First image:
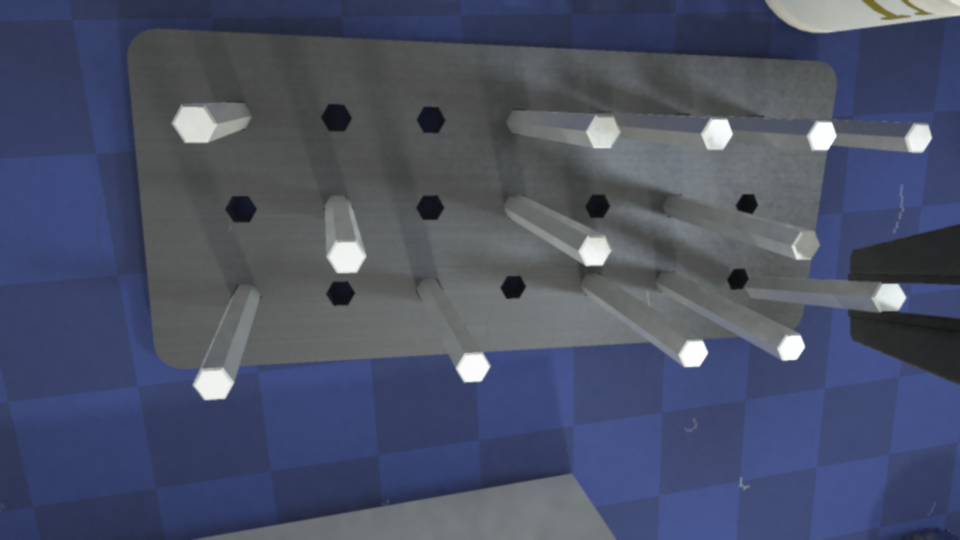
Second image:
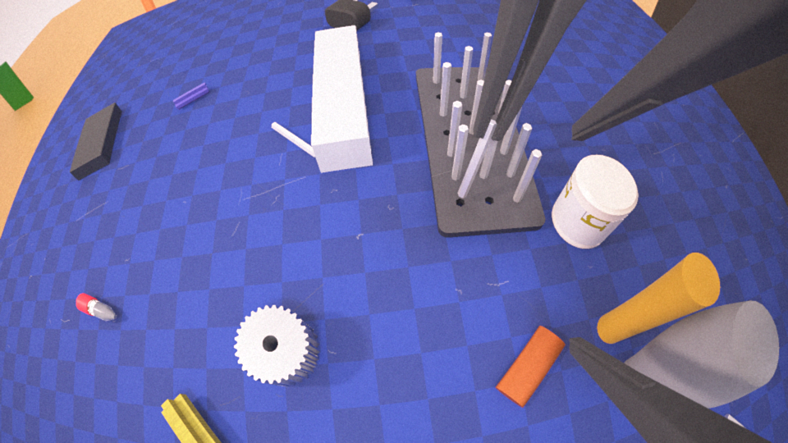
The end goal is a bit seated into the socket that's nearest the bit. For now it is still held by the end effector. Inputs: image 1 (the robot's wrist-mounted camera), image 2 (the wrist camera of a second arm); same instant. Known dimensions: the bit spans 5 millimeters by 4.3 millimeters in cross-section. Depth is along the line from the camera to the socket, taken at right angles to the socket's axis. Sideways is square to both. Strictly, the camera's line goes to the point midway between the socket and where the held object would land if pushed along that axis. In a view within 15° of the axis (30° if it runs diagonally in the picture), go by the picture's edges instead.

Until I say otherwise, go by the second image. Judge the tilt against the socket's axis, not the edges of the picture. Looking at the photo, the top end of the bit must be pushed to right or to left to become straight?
left
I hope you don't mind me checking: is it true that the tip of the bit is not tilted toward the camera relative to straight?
No
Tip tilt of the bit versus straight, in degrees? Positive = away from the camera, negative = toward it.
-17°
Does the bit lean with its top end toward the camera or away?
away
